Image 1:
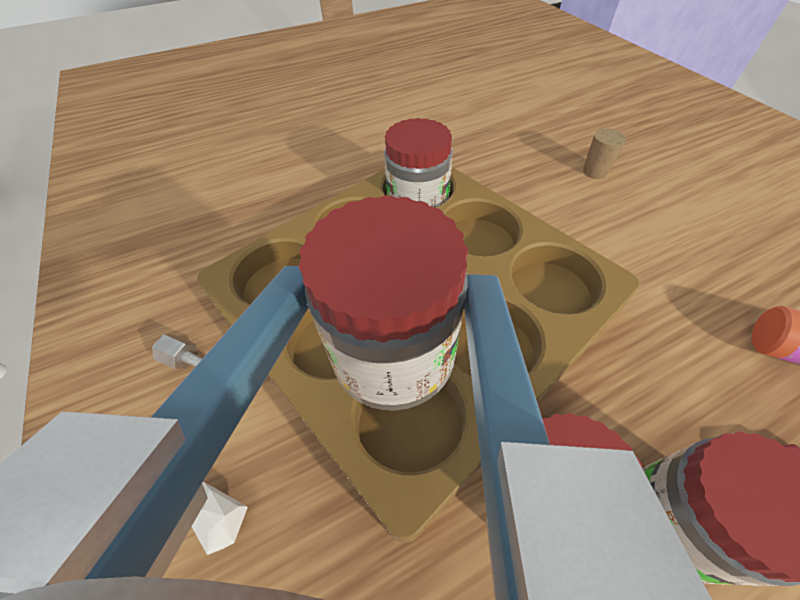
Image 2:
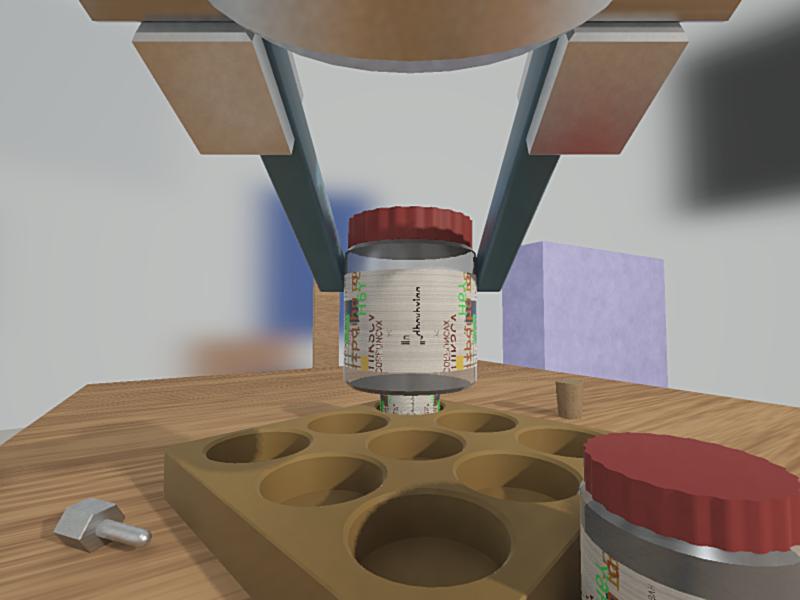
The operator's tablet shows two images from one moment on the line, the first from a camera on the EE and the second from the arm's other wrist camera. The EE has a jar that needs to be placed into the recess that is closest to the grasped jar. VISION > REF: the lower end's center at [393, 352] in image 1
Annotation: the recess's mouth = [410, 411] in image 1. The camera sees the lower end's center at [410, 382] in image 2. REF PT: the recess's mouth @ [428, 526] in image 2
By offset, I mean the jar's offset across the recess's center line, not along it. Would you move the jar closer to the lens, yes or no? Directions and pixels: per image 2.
Yes
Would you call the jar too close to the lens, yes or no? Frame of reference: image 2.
No
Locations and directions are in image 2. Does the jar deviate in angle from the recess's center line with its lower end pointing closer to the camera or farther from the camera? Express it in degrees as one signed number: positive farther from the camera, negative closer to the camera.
0
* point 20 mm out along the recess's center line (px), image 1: [409, 397]
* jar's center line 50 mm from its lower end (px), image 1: [387, 285]
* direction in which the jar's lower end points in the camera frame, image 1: [0.01, 0.59, 0.81]
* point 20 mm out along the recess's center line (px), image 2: [428, 475]
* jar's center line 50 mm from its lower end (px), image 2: [410, 266]
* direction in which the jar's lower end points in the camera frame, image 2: [0.00, 1.00, -0.05]
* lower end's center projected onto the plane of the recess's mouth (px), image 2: [410, 516]
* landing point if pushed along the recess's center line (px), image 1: [398, 397]
